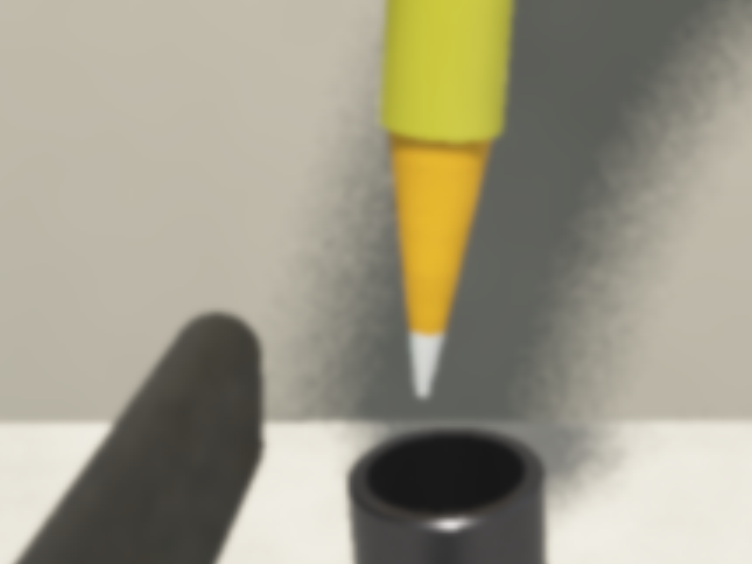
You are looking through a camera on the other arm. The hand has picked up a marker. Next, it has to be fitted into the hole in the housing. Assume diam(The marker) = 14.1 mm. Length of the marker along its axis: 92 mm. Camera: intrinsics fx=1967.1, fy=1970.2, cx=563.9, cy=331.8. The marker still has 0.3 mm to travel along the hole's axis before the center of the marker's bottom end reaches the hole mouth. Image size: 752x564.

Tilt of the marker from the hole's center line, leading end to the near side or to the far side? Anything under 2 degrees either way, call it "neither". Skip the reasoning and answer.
Near side

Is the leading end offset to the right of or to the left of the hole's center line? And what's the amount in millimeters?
Left, 2.1 mm

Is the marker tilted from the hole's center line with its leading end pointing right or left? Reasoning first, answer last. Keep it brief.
Leading end at (422, 394)
30 mm back along its center line: (438, 151)
If it were straight, that would be at (407, 158)
The difference has a component of 31.9 px right
At about 8.81 px/mm, that's 31.9 / 8.81 = 3.6 mm
Its tail end leans asin(3.6 / 30) = 7° that way, so its leading end points left
Final answer: Left

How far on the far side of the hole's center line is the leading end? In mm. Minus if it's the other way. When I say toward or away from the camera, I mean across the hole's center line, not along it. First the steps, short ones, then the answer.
Leading end at (422, 394), hole at (445, 472)
Gap along the axis ≈ 0.3 mm
Pushed straight in, it lands at (422, 396)
Its miss has a component of 77.4 px to the far side
Scale that way ≈ 4.13 px/mm
Offset = 77.4 / 4.13 = 18.7 mm
Final answer: 18.7
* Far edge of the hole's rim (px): (442, 434)
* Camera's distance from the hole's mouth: 22.0 cm
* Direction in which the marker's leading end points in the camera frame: [-0.09, 0.94, 0.34]
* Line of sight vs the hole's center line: 60 degrees
